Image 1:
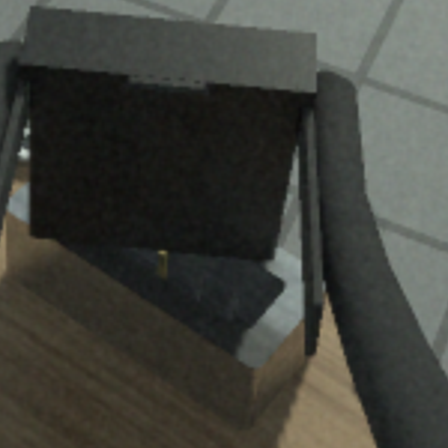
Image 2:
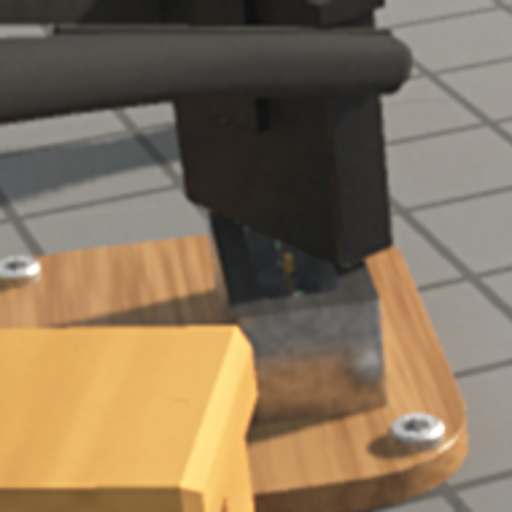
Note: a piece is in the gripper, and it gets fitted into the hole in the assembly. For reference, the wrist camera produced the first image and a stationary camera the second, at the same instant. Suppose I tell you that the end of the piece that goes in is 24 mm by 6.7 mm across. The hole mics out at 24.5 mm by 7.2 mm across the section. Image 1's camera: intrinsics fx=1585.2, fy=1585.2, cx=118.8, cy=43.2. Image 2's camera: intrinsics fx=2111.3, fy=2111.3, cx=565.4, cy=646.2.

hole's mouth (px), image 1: (165, 242)
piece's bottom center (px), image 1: (153, 224)
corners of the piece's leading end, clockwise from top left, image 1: (36, 186), (276, 210), (274, 264), (27, 239)
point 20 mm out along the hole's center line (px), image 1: (179, 104)
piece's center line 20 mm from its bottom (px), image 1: (167, 85)
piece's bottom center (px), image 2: (287, 223)
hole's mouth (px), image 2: (286, 241)
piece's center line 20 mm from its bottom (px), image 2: (264, 16)
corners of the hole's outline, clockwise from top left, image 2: (234, 196), (306, 188), (342, 290), (263, 300)
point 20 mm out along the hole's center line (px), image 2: (263, 34)
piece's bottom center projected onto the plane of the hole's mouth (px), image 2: (288, 233)
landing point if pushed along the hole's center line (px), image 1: (152, 230)
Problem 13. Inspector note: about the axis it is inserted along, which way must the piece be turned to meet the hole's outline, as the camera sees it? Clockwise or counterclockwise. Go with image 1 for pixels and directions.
clockwise
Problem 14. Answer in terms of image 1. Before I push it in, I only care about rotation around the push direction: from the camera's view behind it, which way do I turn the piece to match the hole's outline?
Clockwise
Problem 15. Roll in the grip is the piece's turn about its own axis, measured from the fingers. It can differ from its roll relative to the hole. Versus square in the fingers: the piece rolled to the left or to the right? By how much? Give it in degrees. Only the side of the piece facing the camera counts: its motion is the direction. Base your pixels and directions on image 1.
0°
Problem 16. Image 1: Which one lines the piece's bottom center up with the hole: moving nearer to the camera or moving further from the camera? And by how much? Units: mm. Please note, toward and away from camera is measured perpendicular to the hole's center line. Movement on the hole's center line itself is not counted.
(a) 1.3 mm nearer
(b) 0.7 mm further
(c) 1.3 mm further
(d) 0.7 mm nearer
a
